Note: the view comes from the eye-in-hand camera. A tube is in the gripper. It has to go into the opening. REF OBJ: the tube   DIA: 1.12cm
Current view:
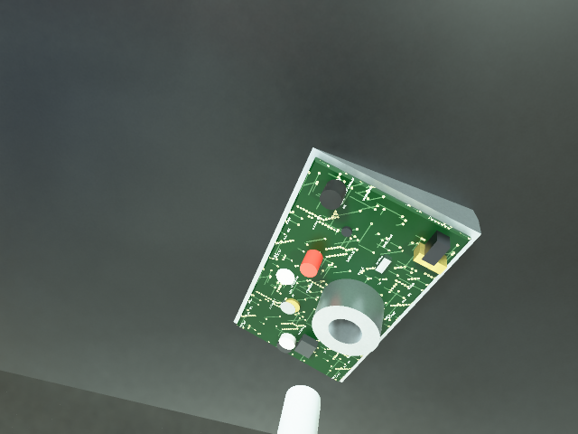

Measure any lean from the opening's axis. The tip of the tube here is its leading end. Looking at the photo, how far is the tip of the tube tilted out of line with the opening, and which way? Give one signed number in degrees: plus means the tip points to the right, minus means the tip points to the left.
-7°

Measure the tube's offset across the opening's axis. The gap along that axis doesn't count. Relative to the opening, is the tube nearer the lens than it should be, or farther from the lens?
Farther

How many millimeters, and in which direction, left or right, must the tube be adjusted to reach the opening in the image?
7.1 mm, right

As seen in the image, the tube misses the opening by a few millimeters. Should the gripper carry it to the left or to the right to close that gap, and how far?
To the right, 7.1 mm

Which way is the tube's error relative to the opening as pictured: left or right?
Left

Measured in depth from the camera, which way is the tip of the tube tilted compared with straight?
Away from the camera

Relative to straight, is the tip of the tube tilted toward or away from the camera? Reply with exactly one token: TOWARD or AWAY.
AWAY
